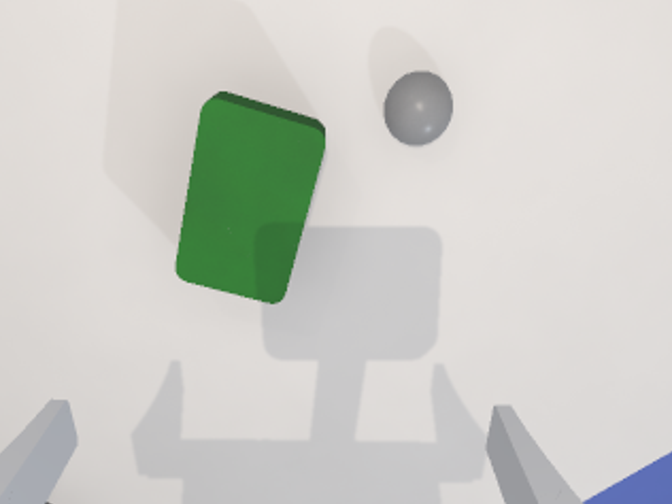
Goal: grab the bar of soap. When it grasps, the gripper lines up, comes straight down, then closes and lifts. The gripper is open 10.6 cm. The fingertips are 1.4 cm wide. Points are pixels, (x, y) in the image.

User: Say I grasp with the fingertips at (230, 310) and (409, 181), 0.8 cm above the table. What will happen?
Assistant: It slips out as the fingers close.
